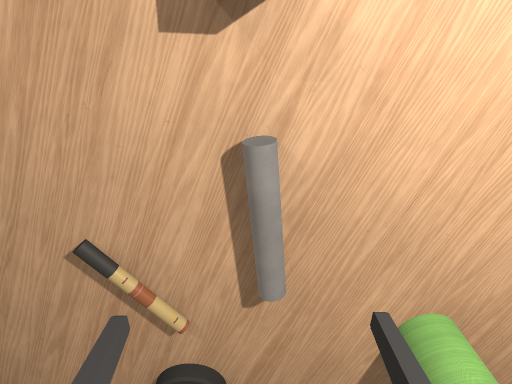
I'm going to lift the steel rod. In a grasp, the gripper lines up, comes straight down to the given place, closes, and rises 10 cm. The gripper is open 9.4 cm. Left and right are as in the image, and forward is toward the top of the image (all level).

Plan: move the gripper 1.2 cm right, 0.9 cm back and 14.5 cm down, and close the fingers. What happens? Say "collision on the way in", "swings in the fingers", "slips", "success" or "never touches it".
slips

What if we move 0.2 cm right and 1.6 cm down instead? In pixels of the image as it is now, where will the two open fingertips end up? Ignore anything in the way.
[145, 292] and [362, 289]

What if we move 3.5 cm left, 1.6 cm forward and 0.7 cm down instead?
[35, 278] and [281, 275]

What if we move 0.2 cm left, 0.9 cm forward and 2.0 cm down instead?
[136, 269] and [353, 266]

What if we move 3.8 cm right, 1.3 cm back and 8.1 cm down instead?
[235, 232] and [381, 230]

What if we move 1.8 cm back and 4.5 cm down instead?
[163, 277] and [337, 275]

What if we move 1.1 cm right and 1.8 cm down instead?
[167, 288] and [381, 286]

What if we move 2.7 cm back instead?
[139, 367] and [361, 363]
